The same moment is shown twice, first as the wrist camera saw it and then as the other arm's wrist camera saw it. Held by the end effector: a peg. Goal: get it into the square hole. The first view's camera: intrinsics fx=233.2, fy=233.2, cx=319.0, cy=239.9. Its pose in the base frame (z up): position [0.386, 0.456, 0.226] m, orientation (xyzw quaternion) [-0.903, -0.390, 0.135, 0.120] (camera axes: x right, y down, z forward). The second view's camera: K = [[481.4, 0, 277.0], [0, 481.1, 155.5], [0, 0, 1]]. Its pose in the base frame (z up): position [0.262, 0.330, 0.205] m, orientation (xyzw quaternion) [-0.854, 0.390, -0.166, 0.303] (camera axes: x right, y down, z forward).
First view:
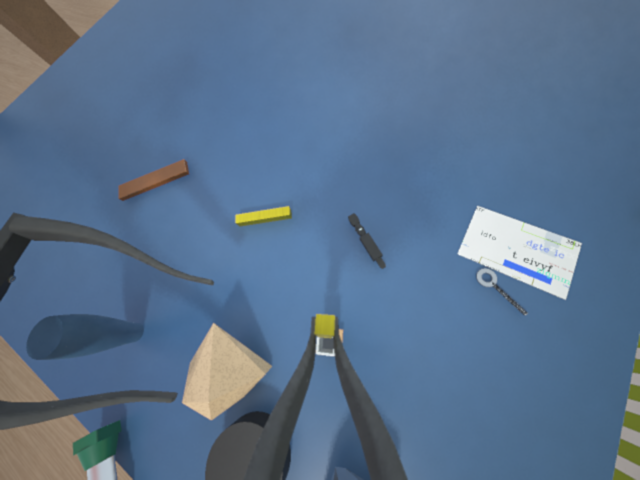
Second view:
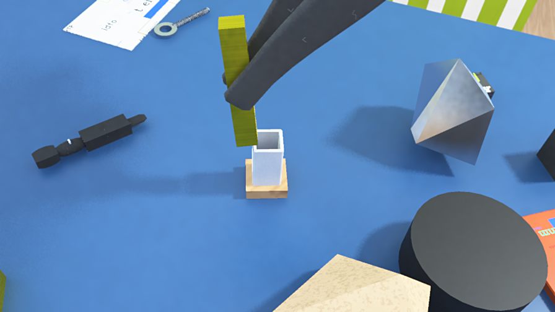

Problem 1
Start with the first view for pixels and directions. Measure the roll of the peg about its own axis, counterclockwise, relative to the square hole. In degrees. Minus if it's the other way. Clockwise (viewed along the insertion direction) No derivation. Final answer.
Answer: 1

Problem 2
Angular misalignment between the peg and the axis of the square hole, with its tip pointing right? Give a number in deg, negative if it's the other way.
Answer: -7

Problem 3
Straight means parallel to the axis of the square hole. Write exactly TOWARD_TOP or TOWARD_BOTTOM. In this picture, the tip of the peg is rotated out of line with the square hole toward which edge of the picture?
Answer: TOWARD_BOTTOM

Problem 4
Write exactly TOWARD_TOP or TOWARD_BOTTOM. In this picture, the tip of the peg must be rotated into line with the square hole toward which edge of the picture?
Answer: TOWARD_TOP

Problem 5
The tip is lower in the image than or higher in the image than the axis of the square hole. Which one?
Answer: higher
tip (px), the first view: (324,330)
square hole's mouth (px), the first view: (326,344)
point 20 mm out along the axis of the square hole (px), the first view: (322,347)
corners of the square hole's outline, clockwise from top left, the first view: (319,335), (334,337), (332,353), (318,352)
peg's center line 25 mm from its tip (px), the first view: (324,328)
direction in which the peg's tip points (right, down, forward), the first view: [0.02, 0.41, 0.91]
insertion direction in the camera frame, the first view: [0.15, 0.32, 0.93]
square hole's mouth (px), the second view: (267,140)
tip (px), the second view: (247,139)
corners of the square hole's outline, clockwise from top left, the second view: (255,131), (278,131), (280,148), (256,148)
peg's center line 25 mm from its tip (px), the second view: (241,96)
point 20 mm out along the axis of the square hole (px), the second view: (269,110)
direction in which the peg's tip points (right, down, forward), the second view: [0.06, 0.73, 0.68]
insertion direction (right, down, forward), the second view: [-0.05, 0.65, 0.76]
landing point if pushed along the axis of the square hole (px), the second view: (247,142)
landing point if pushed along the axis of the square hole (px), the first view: (325,330)
